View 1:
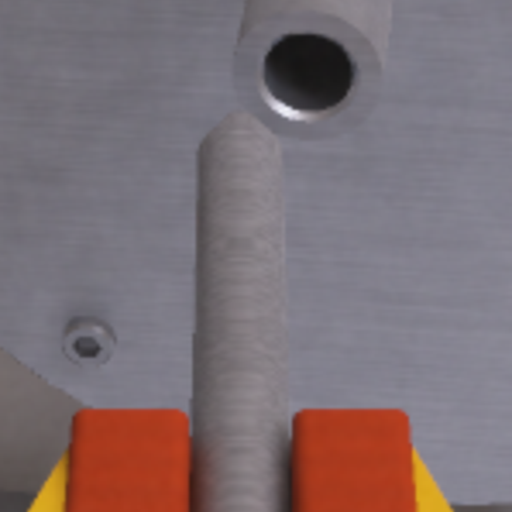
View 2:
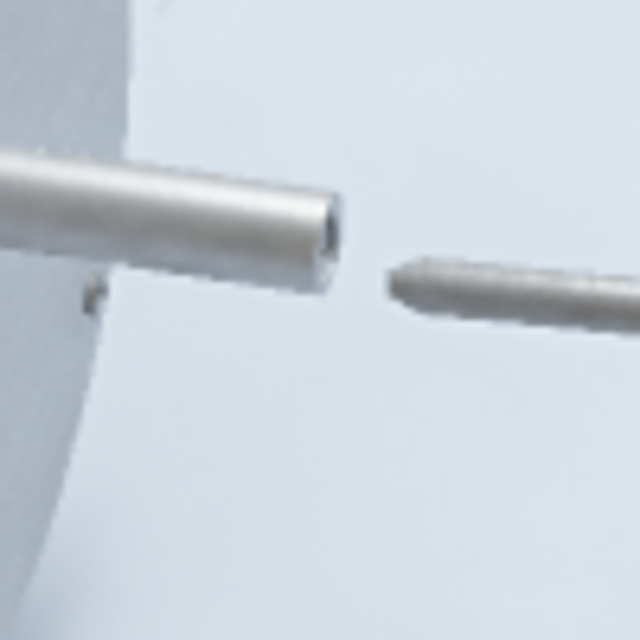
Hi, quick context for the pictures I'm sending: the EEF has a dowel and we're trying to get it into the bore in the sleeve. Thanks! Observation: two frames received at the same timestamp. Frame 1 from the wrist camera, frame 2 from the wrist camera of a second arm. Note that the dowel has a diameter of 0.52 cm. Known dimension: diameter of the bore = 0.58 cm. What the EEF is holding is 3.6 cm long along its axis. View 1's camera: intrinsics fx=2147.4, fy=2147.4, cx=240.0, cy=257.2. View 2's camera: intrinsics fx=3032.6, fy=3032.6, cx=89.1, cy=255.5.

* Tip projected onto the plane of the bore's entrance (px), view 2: [320, 272]
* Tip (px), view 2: [387, 282]
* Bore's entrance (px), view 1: [307, 76]
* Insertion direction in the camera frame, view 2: [-0.95, -0.14, 0.28]
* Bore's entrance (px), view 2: [330, 243]
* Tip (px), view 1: [240, 126]
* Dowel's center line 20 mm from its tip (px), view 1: [240, 341]
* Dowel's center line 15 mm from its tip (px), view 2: [557, 299]
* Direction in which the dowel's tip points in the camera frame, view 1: [0.00, -0.63, 0.77]
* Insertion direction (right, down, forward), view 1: [0.11, -0.59, 0.80]
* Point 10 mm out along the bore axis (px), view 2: [438, 259]
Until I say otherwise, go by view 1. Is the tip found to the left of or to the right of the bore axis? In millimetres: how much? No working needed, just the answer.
Left, 3.5 mm
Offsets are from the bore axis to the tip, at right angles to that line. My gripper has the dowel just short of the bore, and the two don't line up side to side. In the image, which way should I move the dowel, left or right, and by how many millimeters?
Right, 3.5 mm
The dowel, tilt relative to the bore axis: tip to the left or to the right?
Left
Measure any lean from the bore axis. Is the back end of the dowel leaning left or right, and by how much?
Right, 7°
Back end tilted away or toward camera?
away
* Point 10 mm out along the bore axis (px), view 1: [292, 163]
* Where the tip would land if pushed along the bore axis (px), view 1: [251, 73]
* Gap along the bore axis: 6.2 mm
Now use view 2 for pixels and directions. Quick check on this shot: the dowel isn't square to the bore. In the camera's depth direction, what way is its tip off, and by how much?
Toward the camera, 7°
